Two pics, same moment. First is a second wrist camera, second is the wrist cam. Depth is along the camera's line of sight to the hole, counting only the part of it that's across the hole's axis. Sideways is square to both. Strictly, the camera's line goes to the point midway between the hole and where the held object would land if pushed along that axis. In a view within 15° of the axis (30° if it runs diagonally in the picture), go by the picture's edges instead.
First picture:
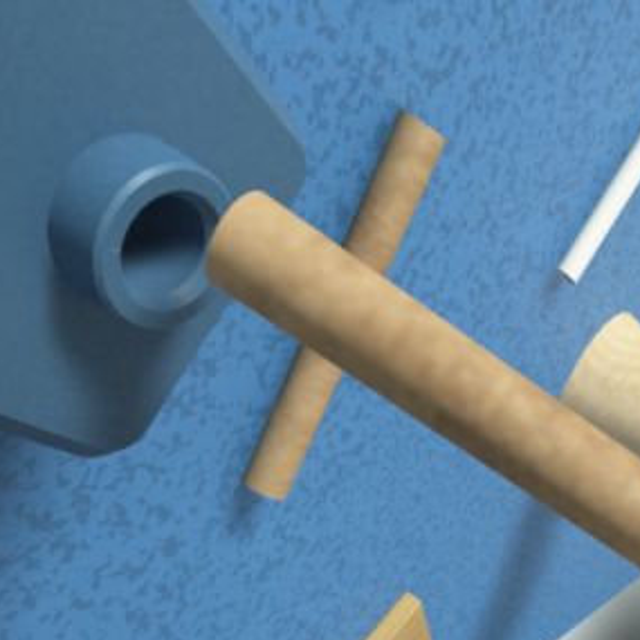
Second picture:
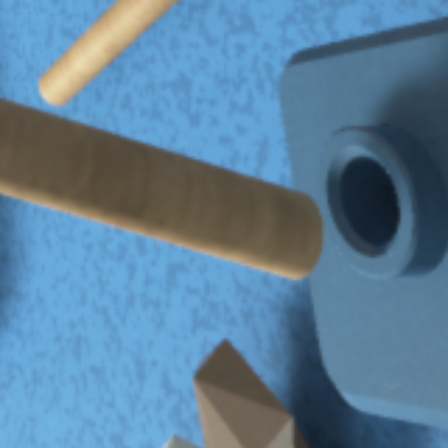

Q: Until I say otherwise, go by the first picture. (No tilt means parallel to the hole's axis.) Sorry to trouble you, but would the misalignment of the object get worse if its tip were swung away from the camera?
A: No
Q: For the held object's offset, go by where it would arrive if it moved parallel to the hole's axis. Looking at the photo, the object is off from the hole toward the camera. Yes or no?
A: Yes
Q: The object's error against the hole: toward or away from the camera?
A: Toward
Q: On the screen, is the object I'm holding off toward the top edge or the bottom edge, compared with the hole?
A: top
